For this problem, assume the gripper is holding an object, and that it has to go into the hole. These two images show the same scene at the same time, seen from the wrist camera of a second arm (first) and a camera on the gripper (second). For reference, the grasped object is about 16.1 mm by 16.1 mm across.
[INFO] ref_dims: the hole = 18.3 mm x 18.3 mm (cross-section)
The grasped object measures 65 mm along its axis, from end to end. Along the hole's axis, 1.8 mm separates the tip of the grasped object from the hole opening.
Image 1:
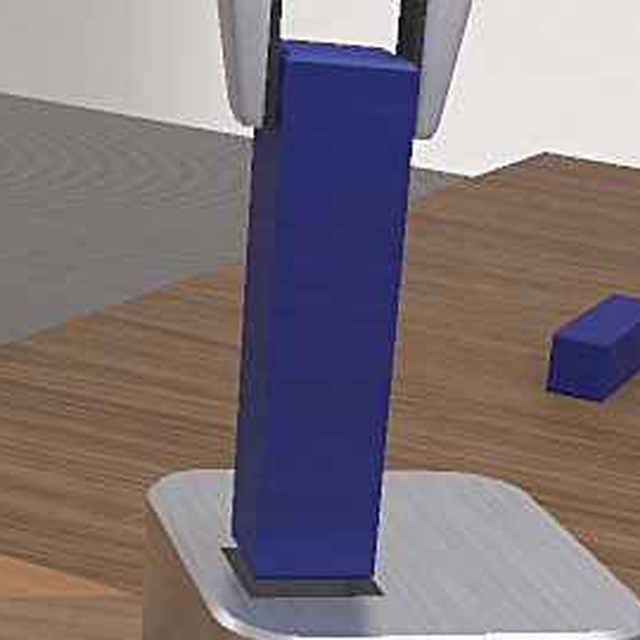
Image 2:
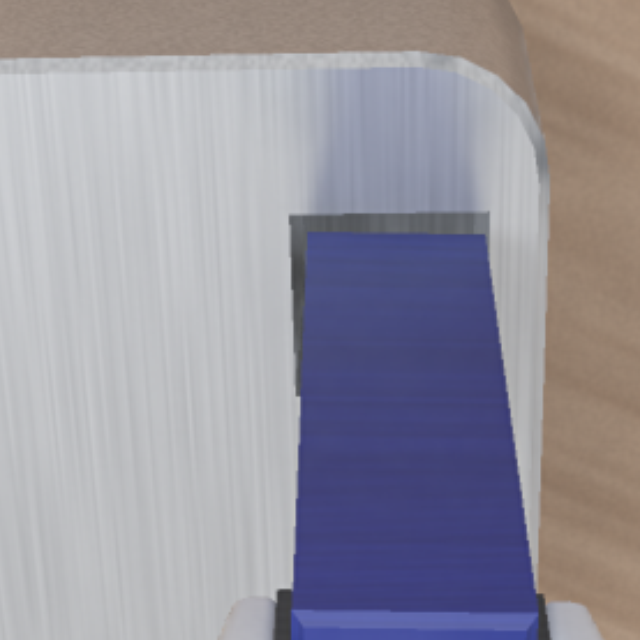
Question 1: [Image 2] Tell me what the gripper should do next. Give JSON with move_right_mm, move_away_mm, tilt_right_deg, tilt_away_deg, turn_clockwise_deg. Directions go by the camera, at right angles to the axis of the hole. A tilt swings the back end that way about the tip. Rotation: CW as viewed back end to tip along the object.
{"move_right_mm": -0.3, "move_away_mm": 0.3, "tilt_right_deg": -1, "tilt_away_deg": 0, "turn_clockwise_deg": -2}
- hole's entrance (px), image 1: (301, 571)
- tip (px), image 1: (300, 559)
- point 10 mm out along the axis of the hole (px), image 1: (307, 501)
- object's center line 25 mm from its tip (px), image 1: (314, 378)
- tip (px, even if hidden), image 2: (393, 311)
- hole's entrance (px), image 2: (390, 306)
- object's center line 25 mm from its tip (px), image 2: (399, 437)
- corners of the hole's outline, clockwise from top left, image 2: (289, 214), (490, 211), (487, 393), (295, 396)
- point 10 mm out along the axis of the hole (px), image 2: (391, 352)
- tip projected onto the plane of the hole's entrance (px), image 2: (393, 303)
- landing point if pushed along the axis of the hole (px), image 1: (299, 572)

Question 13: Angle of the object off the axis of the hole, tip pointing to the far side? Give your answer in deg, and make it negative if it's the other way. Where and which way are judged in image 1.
0
